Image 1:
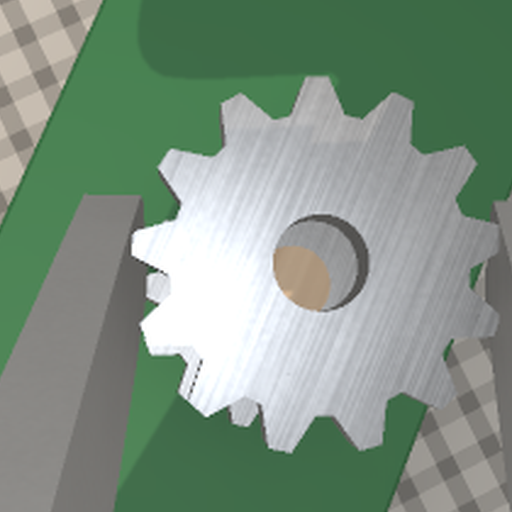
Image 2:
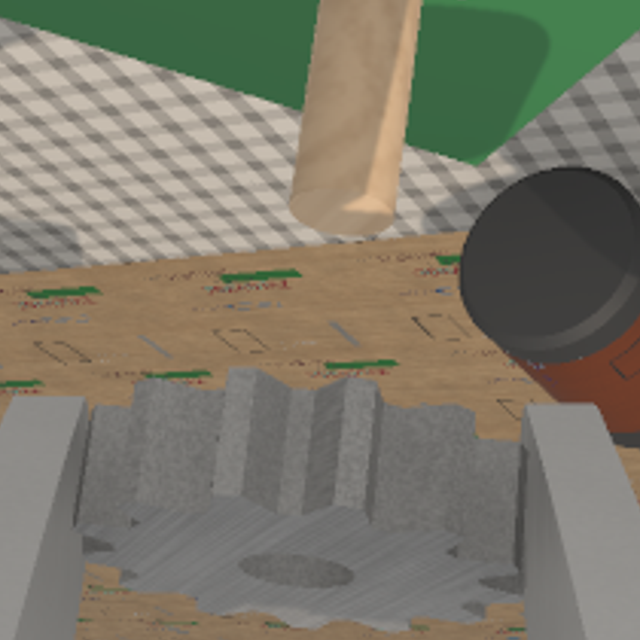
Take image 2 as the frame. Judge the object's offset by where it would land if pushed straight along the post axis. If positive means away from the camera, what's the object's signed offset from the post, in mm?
+0.7 mm
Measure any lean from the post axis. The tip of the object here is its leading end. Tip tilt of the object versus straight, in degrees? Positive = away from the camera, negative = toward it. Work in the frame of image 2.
+2°
